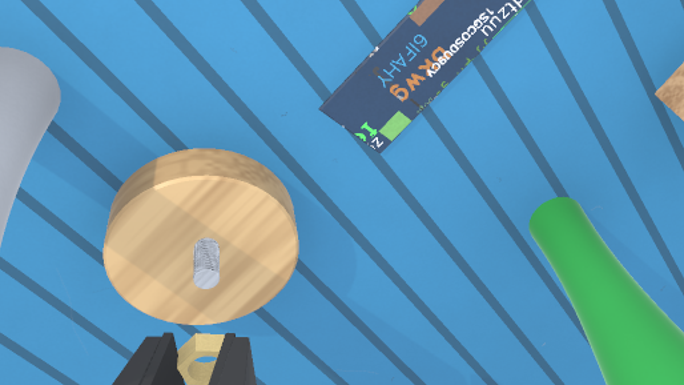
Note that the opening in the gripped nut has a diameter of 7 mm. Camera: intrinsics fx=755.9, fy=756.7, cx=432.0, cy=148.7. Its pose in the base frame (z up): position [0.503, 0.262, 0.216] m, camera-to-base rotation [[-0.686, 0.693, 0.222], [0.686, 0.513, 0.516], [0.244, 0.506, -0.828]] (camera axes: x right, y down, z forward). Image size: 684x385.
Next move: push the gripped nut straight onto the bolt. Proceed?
Yes. It's lined up and straight, so slide it straight on.
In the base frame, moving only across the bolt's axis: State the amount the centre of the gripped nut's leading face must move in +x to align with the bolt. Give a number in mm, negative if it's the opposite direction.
-0.3
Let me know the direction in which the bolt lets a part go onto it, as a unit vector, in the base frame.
[0.00, 0.00, -1.00]
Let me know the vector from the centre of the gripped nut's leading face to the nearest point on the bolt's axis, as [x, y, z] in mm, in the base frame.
[-0.3, -0.2, 0.0]
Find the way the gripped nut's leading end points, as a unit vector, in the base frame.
[0.00, 0.00, -1.00]
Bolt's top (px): (206, 279)
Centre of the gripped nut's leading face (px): (206, 350)
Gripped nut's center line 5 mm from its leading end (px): (206, 368)
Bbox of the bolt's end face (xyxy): [193, 269, 219, 289]
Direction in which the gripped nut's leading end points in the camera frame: [-0.24, -0.51, 0.83]
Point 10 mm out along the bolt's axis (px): (206, 309)
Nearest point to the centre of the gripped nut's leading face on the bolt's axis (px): (206, 349)
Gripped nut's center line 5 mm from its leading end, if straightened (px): (206, 368)
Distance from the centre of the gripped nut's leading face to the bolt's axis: 0.3 mm
